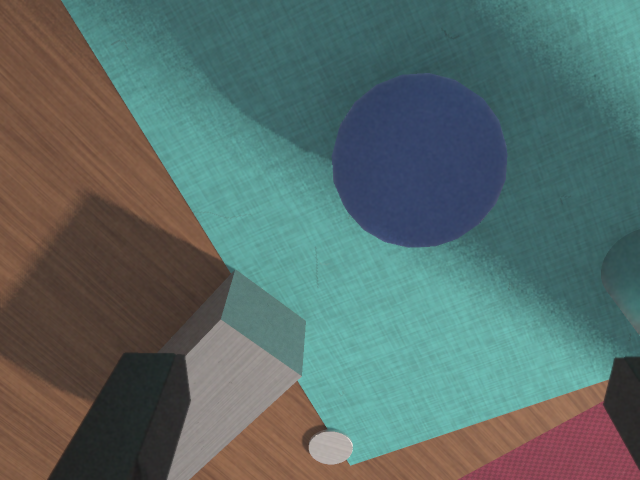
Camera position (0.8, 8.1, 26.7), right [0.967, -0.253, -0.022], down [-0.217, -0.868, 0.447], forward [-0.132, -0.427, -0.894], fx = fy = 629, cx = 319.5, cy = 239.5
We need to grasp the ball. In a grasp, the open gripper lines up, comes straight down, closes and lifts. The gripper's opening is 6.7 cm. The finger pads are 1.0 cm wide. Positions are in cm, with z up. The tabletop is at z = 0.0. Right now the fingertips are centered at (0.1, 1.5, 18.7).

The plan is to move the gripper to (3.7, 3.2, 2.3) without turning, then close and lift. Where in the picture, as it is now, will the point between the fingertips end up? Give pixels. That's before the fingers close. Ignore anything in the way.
(442, 43)

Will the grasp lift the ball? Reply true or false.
false

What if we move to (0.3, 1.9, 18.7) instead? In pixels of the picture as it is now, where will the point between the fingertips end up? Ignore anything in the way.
(403, 358)

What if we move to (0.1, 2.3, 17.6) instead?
(381, 300)
